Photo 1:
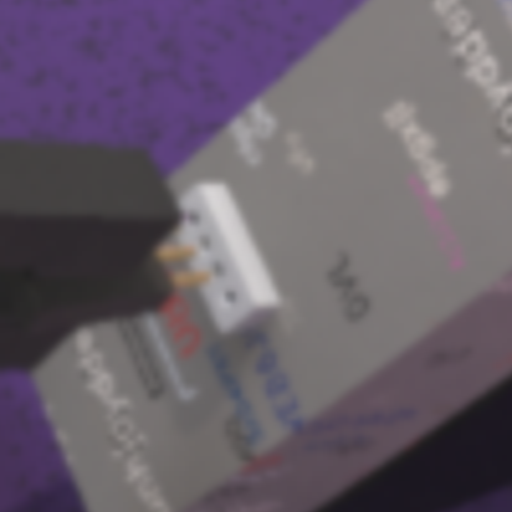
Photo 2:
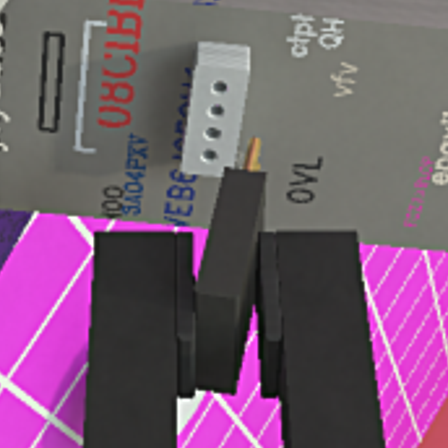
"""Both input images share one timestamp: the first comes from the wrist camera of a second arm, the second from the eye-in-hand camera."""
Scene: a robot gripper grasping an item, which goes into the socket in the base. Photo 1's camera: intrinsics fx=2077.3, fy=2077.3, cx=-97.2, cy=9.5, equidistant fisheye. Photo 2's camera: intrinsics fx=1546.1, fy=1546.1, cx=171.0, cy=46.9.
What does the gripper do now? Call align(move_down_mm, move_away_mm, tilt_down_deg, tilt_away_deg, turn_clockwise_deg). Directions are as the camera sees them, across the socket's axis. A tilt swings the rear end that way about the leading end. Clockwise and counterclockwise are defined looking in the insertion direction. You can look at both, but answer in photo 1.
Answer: align(2.3, 4.0, -5, -7, 6)
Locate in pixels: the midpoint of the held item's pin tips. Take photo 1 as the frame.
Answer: (186, 239)
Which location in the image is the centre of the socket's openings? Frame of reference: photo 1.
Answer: (210, 258)
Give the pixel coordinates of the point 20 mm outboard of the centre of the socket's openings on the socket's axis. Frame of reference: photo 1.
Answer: (87, 261)
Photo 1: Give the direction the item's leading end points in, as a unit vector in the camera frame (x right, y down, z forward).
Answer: [0.84, -0.04, 0.54]
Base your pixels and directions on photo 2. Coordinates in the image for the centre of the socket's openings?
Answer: (214, 123)
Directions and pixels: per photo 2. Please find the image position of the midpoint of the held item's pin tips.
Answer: (253, 177)
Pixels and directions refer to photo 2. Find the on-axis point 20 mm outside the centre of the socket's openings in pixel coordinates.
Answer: (211, 246)
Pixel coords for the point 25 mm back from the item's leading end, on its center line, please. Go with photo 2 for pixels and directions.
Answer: (214, 345)
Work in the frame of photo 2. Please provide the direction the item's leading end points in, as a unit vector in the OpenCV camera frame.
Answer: [0.19, -0.61, 0.77]
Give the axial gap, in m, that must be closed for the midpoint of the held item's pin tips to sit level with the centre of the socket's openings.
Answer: 0.008 m
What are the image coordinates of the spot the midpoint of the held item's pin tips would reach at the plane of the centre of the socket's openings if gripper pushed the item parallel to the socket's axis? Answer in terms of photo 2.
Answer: (253, 127)
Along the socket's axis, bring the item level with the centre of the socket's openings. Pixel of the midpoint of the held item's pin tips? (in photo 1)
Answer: (236, 238)
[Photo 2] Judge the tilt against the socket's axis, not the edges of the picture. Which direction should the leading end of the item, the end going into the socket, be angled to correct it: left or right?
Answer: left
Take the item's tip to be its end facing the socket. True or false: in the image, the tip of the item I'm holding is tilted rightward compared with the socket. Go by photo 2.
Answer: True
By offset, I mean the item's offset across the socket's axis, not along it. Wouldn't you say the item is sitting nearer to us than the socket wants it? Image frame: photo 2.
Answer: No
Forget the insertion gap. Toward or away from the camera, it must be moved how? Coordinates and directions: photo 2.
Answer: Toward the camera
